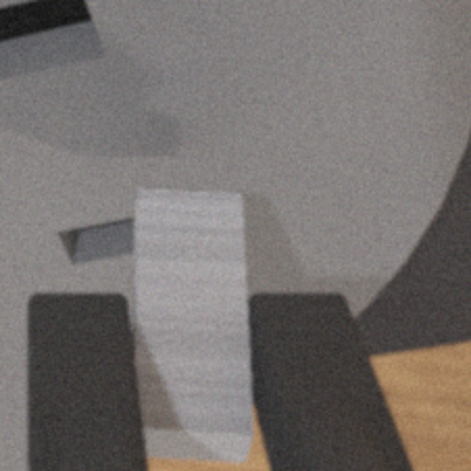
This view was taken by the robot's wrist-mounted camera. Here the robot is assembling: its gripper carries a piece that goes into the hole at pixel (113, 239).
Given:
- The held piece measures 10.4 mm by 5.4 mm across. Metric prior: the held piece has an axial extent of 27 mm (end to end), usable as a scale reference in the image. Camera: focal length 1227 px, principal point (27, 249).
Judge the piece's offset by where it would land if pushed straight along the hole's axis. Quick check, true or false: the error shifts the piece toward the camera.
True

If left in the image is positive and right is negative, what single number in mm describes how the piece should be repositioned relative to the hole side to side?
+8.1 mm

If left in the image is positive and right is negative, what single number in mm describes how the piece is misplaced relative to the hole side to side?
-8.1 mm

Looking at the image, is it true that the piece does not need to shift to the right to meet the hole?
Yes

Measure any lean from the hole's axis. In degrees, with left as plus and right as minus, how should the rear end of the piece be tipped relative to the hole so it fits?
-3°

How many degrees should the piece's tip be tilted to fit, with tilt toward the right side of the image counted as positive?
-3°

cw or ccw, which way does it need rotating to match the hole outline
ccw
